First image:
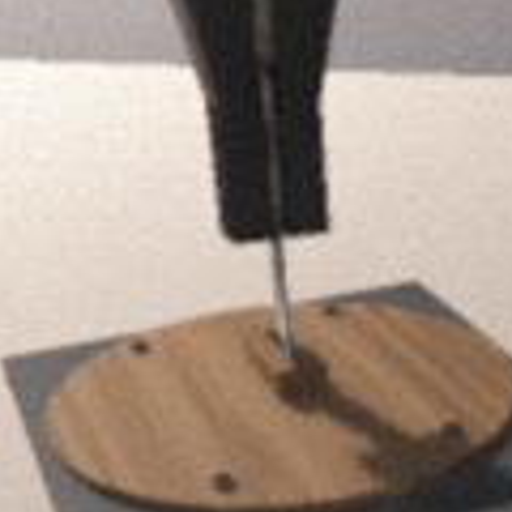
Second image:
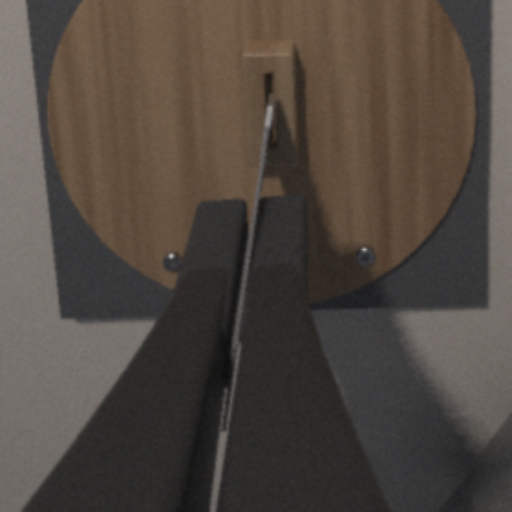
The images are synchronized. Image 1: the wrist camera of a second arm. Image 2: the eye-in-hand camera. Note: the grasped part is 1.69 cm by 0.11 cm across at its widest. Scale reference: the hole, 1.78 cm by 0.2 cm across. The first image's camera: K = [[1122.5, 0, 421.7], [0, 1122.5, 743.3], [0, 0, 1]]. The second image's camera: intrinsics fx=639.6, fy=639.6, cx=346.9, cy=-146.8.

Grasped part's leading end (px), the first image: [284, 342]
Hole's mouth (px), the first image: [283, 344]
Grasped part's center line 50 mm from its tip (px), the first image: [263, 80]
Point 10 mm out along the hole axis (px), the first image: [277, 296]
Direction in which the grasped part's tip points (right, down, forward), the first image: [-0.02, 0.64, 0.76]
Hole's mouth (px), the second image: [270, 111]
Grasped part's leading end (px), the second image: [268, 125]
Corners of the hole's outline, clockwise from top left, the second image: [263, 74], [272, 73], [276, 148], [267, 149]
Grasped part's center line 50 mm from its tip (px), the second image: [231, 372]
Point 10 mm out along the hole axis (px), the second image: [265, 139]
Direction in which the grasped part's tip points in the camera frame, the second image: [-0.01, -0.31, 0.95]
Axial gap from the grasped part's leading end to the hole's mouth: 1.5 mm
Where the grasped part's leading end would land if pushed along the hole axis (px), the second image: [268, 121]
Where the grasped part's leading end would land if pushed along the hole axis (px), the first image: [285, 348]

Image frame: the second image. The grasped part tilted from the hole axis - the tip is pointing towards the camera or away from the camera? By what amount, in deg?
Towards, 9°

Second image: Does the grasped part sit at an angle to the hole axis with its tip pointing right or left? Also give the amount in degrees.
Left, 2°

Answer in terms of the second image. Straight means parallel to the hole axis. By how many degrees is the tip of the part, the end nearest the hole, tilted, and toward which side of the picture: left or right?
2° to the left

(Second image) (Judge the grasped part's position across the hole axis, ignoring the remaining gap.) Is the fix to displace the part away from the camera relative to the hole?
No

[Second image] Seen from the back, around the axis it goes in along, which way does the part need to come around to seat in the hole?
Counterclockwise

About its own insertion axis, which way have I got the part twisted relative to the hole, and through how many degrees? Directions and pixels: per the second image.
Clockwise, through 9 degrees.

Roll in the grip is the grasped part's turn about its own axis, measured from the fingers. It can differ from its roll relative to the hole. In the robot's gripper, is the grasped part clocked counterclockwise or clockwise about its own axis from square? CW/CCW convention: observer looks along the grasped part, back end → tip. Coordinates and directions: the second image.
Clockwise

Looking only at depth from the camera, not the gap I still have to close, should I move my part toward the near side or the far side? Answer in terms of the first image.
Toward the far side.

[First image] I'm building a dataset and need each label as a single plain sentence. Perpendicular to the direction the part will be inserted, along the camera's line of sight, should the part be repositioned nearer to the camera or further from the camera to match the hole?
It should be repositioned further from the camera.
